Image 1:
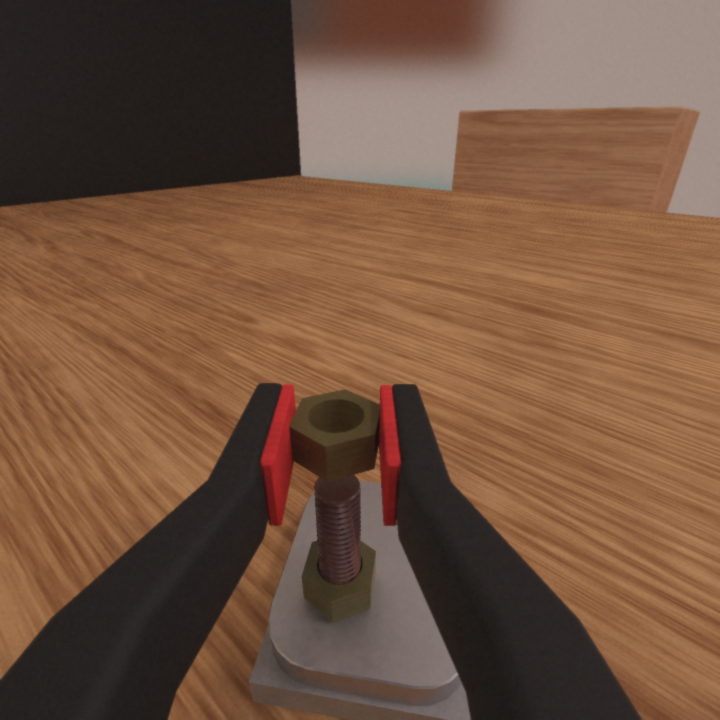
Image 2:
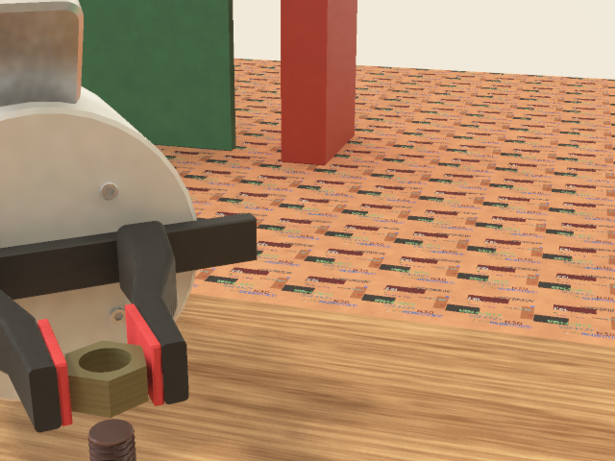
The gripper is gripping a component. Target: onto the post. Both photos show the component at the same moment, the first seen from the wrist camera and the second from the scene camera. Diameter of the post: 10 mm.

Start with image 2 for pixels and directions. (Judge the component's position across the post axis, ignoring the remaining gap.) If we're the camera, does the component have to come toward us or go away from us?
away from us

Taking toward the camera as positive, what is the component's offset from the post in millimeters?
1 mm

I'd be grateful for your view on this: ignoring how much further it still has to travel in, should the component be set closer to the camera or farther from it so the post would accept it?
farther
